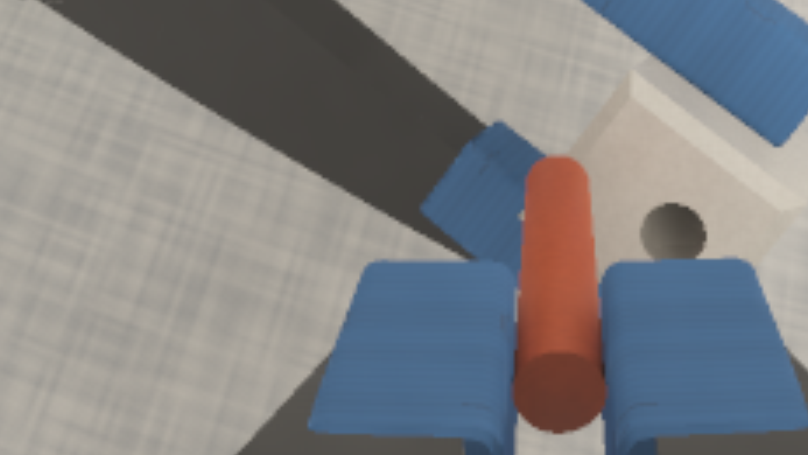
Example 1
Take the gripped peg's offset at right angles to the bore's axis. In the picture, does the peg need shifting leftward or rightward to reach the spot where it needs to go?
It needs shifting rightward.
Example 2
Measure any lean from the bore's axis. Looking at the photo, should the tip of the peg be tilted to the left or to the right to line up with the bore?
To the right.
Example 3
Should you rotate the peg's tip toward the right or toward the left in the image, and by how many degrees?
Toward the right, 16°
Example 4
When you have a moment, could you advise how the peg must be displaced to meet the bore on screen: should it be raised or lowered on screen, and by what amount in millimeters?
Lowered, 5.4 mm
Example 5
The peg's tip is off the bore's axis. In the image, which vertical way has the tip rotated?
Up
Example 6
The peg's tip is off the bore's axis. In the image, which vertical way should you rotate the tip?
Down
